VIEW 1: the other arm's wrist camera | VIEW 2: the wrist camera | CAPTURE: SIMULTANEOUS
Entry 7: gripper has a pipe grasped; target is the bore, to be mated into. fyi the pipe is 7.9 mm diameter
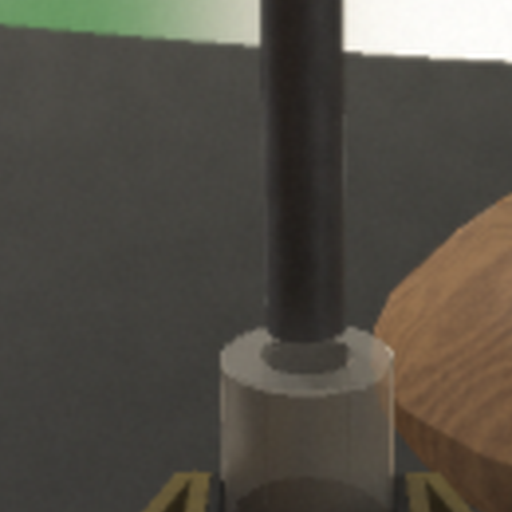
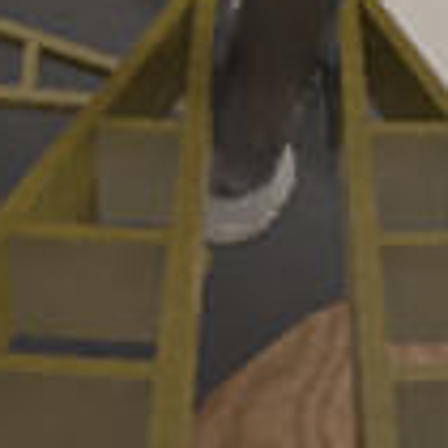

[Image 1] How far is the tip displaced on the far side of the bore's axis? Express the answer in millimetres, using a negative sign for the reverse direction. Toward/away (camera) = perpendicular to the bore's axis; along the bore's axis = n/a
2
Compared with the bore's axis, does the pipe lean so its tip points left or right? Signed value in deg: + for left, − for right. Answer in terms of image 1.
-0.5
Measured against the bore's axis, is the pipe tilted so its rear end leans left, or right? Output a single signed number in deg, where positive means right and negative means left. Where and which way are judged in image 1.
-0.5
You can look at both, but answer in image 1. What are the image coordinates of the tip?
(306, 326)
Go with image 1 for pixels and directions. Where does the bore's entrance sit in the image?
(307, 354)
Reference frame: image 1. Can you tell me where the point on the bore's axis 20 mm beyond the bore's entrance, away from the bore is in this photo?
(306, 162)
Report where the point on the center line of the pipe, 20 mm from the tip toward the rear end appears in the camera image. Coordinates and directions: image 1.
(303, 135)
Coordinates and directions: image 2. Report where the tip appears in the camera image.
(245, 164)
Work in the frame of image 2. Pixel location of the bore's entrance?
(226, 166)
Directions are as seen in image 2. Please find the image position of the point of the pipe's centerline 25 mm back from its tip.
(255, 130)
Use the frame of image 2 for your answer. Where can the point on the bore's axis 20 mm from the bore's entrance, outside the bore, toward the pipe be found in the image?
(234, 142)
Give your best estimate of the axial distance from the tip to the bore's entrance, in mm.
2
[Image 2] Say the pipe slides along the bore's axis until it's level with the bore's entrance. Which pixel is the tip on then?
(244, 166)
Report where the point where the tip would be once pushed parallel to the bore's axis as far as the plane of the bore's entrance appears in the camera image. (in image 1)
(306, 345)
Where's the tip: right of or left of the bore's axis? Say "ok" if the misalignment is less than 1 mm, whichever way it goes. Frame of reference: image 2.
right
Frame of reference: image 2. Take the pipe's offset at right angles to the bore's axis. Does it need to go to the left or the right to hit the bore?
left
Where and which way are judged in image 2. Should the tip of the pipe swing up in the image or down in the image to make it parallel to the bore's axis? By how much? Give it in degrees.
0.5° up
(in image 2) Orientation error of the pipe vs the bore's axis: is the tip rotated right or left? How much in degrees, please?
1.0° right
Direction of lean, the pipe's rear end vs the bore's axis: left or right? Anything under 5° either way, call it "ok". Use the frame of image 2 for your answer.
ok
